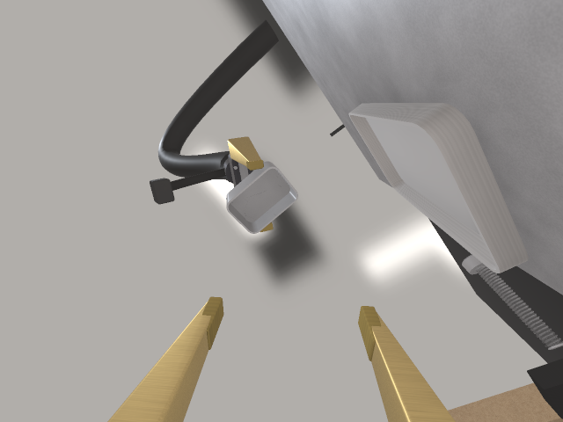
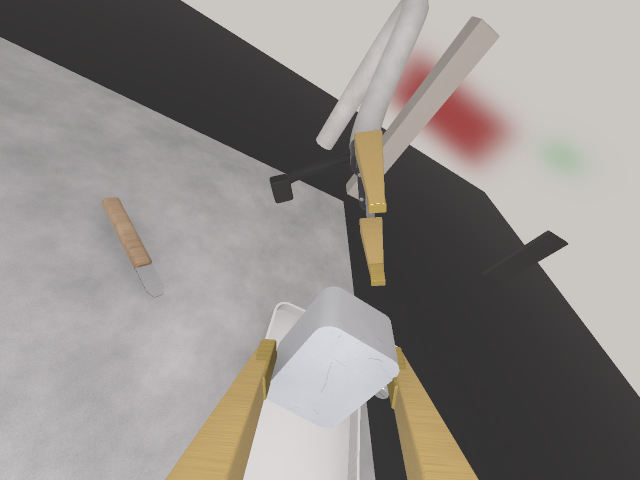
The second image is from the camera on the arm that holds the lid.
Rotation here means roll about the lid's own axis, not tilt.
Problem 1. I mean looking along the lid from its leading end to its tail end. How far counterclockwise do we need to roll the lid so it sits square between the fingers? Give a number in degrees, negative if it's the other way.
-32
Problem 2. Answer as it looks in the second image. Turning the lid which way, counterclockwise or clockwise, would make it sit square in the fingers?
Counterclockwise
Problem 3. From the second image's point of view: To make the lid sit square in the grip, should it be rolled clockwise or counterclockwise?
Counterclockwise
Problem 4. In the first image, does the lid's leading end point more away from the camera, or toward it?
Toward
